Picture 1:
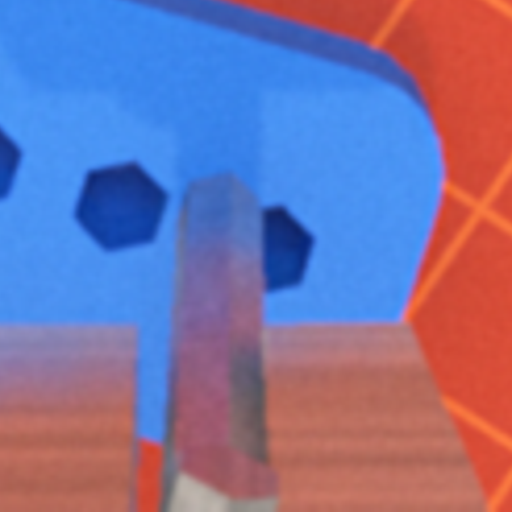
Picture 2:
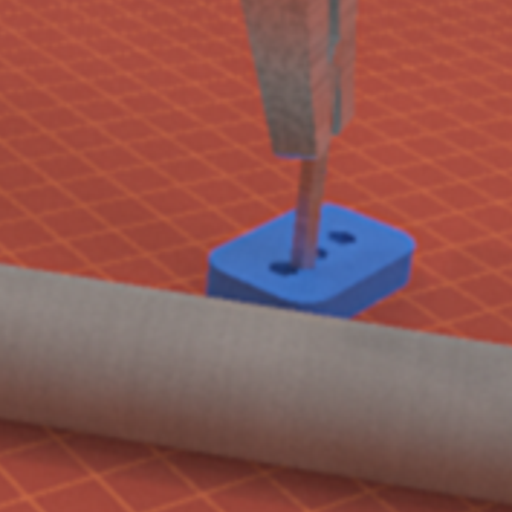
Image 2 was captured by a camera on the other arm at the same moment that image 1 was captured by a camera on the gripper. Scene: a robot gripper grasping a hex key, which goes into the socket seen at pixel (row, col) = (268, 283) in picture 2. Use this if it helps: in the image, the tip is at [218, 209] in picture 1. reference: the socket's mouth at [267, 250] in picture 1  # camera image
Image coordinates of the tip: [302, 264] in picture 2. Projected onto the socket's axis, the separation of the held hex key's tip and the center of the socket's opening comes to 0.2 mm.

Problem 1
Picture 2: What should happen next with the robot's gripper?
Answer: Move the hex key 3.2 mm left and 2.1 mm toward the camera. Then push it straight in.
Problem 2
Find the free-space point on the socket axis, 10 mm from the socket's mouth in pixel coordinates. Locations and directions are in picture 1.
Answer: [271, 312]
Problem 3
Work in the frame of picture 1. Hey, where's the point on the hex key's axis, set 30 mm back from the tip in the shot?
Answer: [215, 427]
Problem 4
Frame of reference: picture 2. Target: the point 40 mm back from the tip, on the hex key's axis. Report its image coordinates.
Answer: [327, 48]
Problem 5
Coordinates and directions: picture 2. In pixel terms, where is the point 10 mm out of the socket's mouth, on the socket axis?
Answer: [289, 217]
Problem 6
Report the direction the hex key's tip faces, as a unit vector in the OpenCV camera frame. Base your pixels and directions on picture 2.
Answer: [-0.09, 0.87, 0.49]
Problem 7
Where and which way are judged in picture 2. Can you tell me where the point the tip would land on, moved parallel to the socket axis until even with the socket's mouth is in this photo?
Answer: [302, 265]
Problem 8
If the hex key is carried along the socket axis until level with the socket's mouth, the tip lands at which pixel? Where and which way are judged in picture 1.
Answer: [218, 208]
